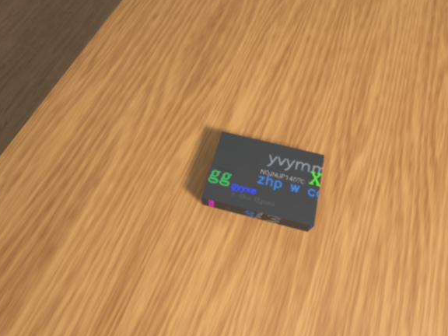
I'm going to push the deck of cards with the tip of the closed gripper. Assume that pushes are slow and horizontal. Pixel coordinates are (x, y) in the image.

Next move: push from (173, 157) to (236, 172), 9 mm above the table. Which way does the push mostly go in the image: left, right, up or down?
right

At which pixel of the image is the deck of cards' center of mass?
(263, 179)

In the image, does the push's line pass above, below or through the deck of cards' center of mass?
Through it

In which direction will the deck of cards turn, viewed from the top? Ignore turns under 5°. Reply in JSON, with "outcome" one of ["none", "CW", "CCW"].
{"outcome": "none"}
